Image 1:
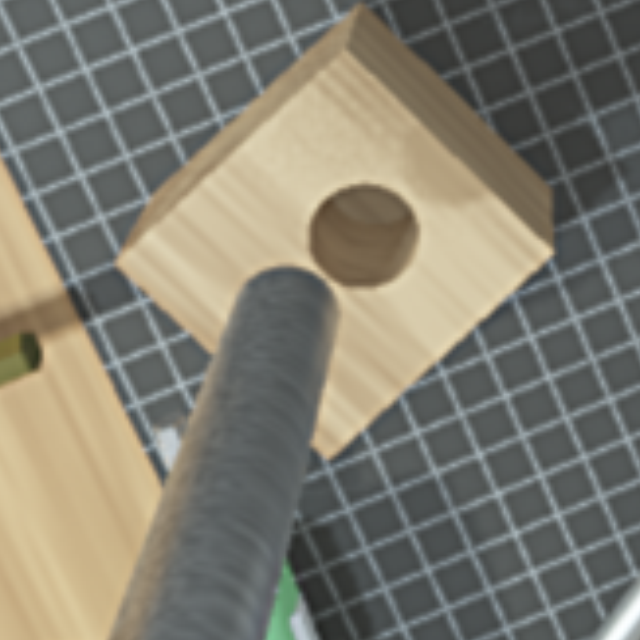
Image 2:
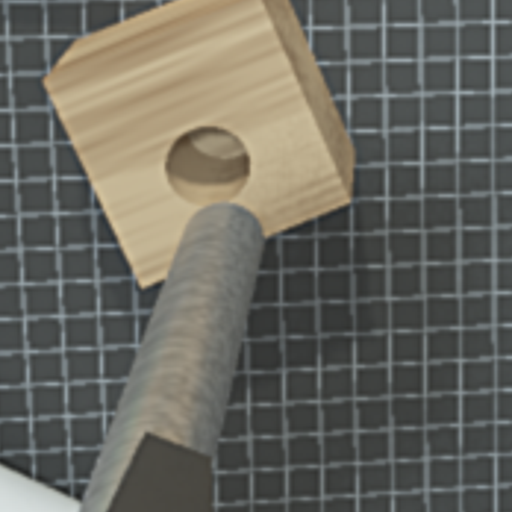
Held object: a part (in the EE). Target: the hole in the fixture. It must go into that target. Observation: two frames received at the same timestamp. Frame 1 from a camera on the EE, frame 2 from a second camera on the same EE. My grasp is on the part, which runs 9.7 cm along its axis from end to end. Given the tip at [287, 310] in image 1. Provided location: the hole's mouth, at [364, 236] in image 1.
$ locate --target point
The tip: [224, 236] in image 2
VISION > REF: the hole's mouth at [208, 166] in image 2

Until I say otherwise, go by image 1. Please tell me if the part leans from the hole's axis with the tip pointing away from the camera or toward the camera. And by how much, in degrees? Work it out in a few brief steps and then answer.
Tip at [287, 310]
50 mm back along its center line: [213, 557]
If it were straight, that would be at [213, 557]
The difference has a component of 0.0 px away from the camera
At about 8.69 px/mm, that's 0.0 / 8.69 = 0.0 mm
Its rear end leans asin(0.0 / 50) = 0° that way
=> 0°
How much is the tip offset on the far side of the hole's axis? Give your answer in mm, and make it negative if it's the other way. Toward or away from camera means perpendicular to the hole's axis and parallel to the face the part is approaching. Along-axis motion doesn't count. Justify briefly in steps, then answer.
Image 1: tip at [287, 310], hole at [364, 236]
Image 2: tip at [224, 236], hole at [208, 166]
Let g be the gap along the axis, d the offset away from image 1's camera, and s the offset to the right in image 1
s ≈ -8.4 mm
In image 1 it looks 11.4 mm out along the axis: 0.46 g + 0.89 d + 0.03 s = 11.4
In image 2 it looks 10.7 mm out along the axis: 0.46 g - 0.24 d + 0.85 s = 10.7
Solving: g = 35.9 mm, d = -5.5 mm
=> -5.5
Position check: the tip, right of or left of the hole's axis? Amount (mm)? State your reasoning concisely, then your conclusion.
Tip at [287, 310], hole at [364, 236]
Gap along the axis ≈ 35.8 mm
Pushed straight in, it lands at [322, 195]
Its miss has a component of 50.8 px left
Scale that way ≈ 6.07 px/mm
Offset = 50.8 / 6.07 = 8.4 mm
=> 8.4 mm left
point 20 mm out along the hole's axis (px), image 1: [349, 299]
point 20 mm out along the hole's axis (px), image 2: [190, 212]
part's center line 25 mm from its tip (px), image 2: [200, 316]
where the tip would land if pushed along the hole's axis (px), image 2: [250, 149]
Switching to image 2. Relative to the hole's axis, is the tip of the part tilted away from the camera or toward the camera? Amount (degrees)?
0°
